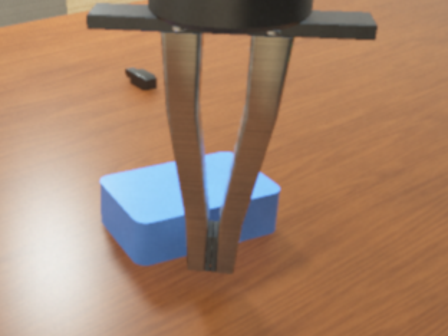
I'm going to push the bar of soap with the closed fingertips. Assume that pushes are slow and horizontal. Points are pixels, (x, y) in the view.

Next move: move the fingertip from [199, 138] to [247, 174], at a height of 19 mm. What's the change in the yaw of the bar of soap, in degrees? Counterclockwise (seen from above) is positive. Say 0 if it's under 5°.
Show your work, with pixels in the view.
In the view, it goes mostly right.
The center of mass is at [188, 204]. Projected to the push's height, it's at [188, 193].
The push's line passes above the center of mass.
Pushing right, above the center of mass, turns it clockwise.
Answer: -22
